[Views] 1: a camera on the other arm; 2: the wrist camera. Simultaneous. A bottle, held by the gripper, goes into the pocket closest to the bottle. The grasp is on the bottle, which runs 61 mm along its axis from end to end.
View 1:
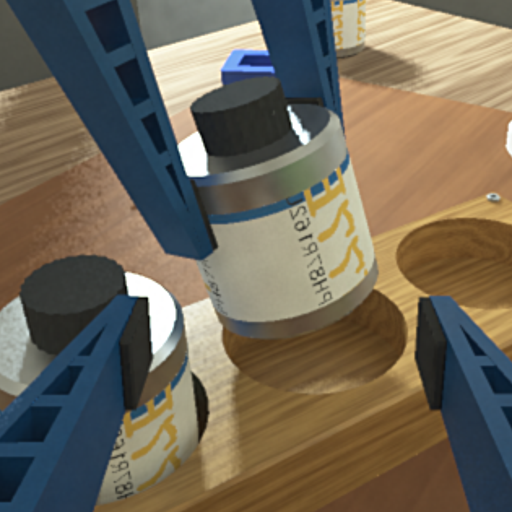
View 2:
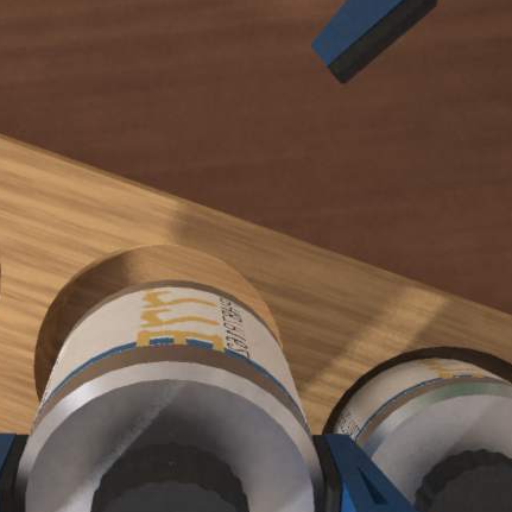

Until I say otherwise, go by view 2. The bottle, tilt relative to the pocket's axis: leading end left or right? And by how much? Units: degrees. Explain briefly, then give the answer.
Leading end at [171, 391]
30 mm back along its center line: [170, 457]
If it were straight, that would be at [155, 416]
The difference has a component of 14.6 px right
At about 5.78 px/mm, that's 14.6 / 5.78 = 2.5 mm
Its tail end leans asin(2.5 / 30) = 5° that way, so its leading end points left
Final answer: left, 5 degrees
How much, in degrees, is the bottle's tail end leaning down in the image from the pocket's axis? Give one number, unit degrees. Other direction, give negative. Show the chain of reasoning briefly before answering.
Leading end at [171, 391]
30 mm back along its center line: [170, 457]
If it were straight, that would be at [155, 416]
The difference has a component of 41.4 px down in the image
At about 5.72 px/mm, that's 41.4 / 5.72 = 7.2 mm
Its tail end leans asin(7.2 / 30) = 14° that way, so its leading end points up in the image
Final answer: 14
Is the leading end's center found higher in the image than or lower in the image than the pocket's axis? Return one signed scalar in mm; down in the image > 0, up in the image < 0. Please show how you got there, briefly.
Leading end at [171, 391], pocket at [158, 370]
Gap along the axis ≈ 14.9 mm
Pushed straight in, it lands at [178, 381]
Its miss has a component of 10.8 px down in the image
Scale that way ≈ 4.48 px/mm
Offset = 10.8 / 4.48 = 2.4 mm
Final answer: 2.4
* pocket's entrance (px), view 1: [314, 328]
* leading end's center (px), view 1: [298, 292]
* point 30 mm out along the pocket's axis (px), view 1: [313, 244]
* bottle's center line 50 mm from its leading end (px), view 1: [247, 133]
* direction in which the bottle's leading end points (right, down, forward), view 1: [0.26, 0.87, 0.43]
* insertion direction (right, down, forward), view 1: [0.02, 0.86, 0.51]
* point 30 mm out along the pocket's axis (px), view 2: [140, 389]
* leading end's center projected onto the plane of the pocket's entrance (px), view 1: [299, 333]
